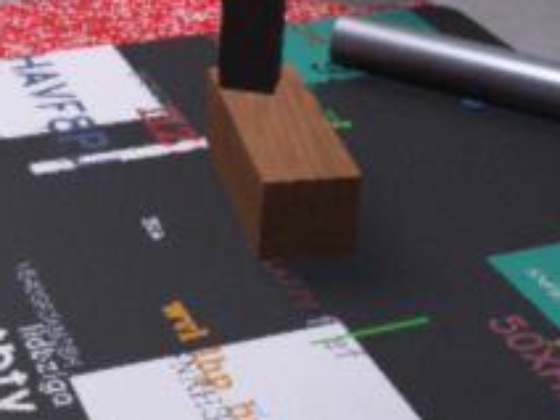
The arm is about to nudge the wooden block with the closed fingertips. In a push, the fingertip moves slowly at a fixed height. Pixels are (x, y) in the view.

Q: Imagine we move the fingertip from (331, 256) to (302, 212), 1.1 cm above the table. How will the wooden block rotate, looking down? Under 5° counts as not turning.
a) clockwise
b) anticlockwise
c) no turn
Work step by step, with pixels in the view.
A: In the view, it goes mostly up.
The center of mass is at (276, 156). Projected to the push's height, it's at (275, 171).
The push's line passes through the center of mass.
Pushing up, through the center of mass, slides it with almost no turn.
Answer: c
